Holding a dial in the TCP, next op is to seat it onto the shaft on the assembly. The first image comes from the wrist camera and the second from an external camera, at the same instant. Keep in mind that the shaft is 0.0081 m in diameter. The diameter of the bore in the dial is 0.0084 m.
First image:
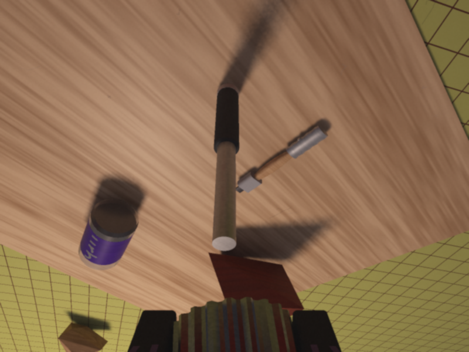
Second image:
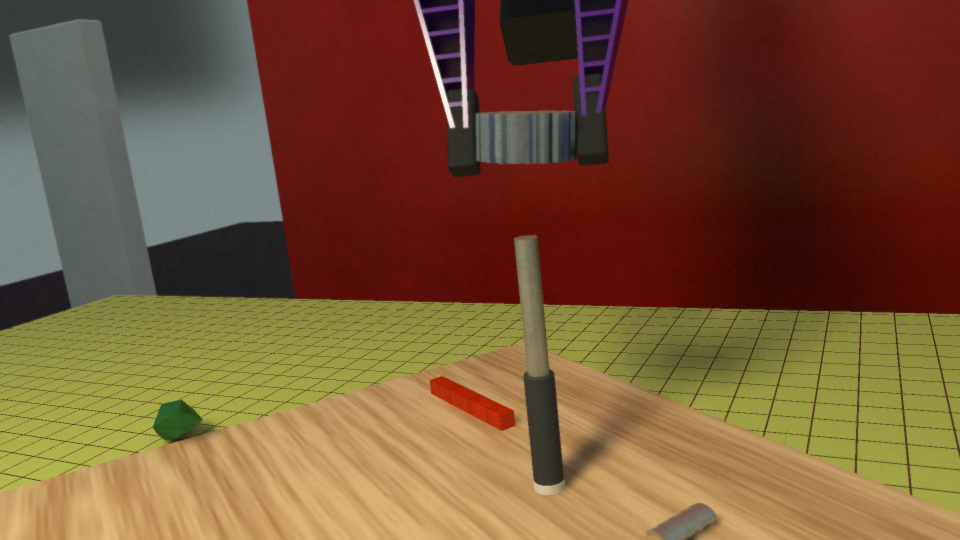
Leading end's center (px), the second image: (526, 159)
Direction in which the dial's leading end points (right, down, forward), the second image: [0.02, 0.97, 0.23]
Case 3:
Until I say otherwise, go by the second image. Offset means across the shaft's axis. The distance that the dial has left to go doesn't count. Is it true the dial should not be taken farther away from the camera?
No
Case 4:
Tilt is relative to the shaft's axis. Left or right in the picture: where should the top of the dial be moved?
Left
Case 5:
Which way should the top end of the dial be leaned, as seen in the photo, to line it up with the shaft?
Left
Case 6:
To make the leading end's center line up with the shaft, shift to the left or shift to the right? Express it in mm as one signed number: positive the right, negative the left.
-2.7
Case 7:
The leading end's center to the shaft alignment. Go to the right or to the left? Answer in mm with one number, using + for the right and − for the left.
-2.7
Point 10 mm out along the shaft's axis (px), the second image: (522, 209)
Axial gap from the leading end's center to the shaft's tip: 27.0 mm
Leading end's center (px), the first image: (232, 326)
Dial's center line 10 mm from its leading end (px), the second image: (525, 129)
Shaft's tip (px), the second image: (525, 237)
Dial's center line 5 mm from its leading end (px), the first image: (233, 344)
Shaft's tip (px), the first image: (224, 243)
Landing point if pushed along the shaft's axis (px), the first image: (232, 246)
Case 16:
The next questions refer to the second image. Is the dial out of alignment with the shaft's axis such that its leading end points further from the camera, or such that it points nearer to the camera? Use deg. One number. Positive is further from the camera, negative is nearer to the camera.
0
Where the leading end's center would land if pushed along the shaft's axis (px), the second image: (533, 237)
